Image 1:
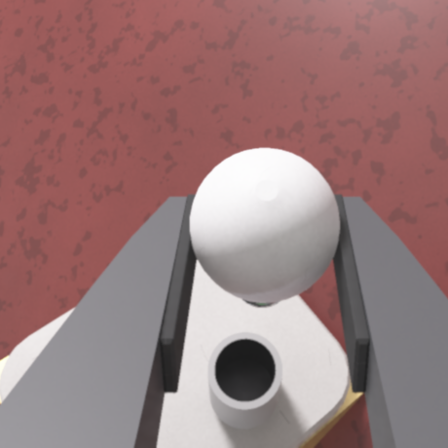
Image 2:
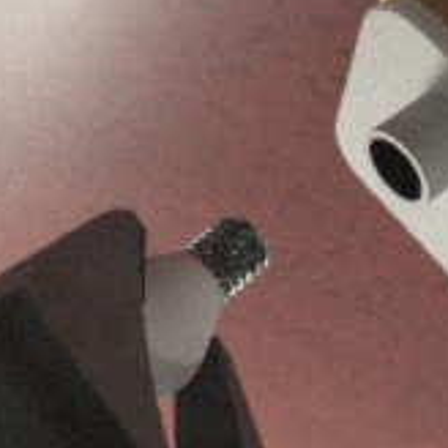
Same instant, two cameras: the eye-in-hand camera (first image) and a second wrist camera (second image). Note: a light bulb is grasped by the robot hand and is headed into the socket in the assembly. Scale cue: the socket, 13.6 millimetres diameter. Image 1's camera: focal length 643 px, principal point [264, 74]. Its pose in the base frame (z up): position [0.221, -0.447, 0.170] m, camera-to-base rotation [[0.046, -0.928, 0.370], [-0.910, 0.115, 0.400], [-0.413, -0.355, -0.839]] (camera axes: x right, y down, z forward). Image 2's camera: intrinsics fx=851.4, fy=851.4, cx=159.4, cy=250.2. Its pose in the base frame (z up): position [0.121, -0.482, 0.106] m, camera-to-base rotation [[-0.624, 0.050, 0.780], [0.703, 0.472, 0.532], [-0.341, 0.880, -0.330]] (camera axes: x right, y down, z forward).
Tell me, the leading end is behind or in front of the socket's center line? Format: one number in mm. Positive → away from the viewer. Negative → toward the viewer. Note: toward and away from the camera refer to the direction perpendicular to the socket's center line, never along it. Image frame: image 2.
5.5

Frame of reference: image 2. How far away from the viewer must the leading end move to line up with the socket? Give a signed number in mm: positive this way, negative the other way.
-5.5

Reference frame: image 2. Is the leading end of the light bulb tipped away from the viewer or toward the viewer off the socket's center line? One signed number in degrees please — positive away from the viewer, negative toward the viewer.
7

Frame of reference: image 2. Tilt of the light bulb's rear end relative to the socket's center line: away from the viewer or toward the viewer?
Toward

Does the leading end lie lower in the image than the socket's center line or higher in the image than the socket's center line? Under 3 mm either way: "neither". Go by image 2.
Higher

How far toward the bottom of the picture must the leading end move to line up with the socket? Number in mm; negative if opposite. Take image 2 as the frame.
5.2

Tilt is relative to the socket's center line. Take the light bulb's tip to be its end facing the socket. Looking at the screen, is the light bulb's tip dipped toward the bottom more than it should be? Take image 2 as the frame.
No
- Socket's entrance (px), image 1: [245, 369]
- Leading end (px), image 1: [262, 278]
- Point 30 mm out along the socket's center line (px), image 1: [247, 307]
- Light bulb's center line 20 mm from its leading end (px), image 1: [264, 239]
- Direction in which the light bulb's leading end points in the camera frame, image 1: [-0.02, 0.60, 0.80]
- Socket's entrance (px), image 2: [395, 169]
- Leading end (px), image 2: [248, 238]
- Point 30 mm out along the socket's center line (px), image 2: [262, 265]
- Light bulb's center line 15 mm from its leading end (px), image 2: [186, 289]
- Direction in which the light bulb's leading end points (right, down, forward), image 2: [0.75, -0.59, 0.30]
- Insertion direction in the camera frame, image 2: [0.81, -0.56, 0.17]
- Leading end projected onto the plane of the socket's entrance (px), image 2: [366, 154]
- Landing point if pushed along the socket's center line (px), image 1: [258, 337]
